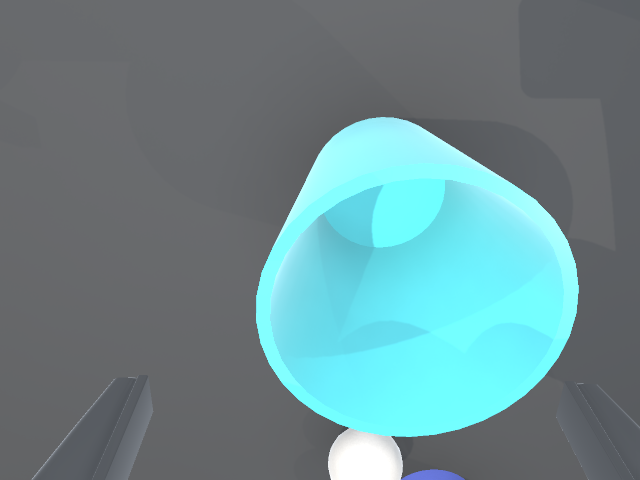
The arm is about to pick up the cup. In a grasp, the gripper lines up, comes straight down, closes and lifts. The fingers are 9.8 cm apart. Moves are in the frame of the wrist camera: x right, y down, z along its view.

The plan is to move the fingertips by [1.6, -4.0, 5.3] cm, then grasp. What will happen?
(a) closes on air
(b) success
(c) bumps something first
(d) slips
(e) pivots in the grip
b
